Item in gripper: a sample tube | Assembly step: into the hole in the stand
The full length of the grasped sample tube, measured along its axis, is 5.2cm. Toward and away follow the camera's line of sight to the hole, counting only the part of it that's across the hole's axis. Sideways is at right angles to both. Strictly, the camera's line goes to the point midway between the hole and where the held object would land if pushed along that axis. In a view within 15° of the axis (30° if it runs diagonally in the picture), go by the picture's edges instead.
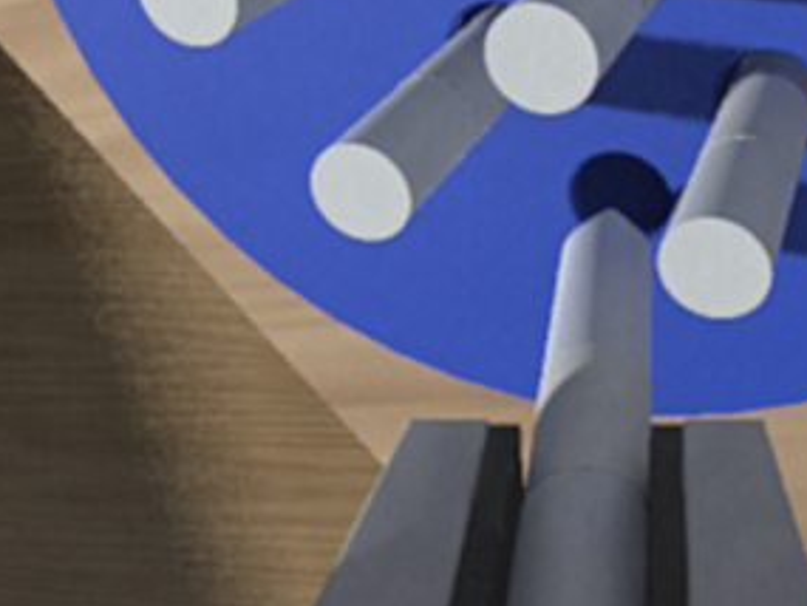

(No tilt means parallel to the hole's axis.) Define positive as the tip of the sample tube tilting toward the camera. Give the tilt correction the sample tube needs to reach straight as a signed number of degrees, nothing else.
7.6
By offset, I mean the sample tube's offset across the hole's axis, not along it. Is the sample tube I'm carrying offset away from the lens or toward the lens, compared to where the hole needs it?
It's offset toward the lens.
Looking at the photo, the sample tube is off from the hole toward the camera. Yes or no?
Yes
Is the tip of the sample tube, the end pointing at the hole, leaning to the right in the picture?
No
